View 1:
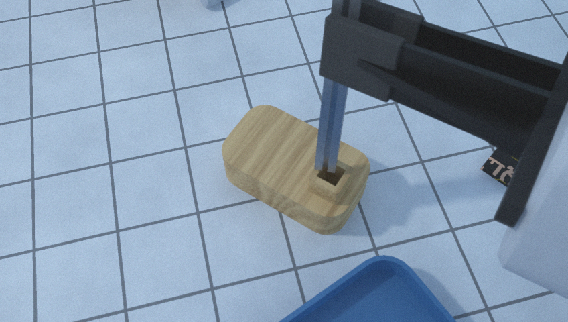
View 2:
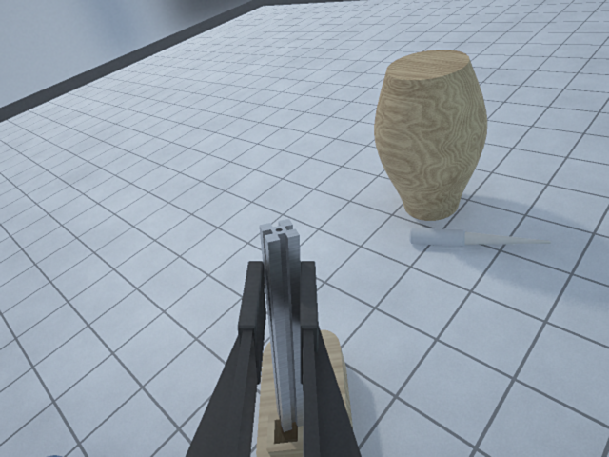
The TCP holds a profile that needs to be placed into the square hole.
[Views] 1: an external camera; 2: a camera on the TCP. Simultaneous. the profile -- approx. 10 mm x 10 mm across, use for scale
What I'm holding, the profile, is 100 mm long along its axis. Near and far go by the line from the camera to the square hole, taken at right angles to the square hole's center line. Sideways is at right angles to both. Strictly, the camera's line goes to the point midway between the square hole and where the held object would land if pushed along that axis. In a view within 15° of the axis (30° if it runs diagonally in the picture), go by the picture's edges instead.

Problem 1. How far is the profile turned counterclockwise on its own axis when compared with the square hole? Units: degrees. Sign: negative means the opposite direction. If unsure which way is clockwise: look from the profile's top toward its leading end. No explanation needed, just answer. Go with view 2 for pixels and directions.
19.8
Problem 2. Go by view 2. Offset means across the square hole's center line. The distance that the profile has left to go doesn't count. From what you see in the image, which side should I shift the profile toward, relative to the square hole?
The left
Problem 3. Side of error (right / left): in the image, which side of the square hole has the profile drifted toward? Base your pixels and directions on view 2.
Right
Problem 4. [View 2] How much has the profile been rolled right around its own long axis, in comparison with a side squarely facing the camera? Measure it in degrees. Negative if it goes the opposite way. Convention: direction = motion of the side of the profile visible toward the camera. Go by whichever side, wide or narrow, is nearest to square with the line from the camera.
15.3
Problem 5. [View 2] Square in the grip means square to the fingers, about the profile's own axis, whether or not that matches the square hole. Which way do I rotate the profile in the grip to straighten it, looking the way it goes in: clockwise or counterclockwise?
clockwise
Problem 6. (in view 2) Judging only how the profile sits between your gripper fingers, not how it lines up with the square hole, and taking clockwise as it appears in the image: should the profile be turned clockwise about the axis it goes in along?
Yes
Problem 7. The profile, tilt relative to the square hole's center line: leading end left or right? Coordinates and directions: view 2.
Left
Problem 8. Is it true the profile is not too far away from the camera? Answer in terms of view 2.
No
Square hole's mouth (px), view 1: (331, 173)
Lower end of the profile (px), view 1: (326, 163)
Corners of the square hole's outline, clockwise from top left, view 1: (327, 160), (346, 170), (335, 186), (316, 176)
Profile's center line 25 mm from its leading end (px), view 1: (330, 126)
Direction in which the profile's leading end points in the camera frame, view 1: [-0.03, 0.68, 0.73]
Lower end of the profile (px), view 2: (291, 418)
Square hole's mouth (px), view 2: (285, 430)
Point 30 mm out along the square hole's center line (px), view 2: (267, 394)
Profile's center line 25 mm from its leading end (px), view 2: (288, 382)
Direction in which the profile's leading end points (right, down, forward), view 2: [0.03, 0.84, 0.55]
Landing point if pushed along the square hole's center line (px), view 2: (291, 419)
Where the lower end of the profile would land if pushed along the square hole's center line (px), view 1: (325, 164)
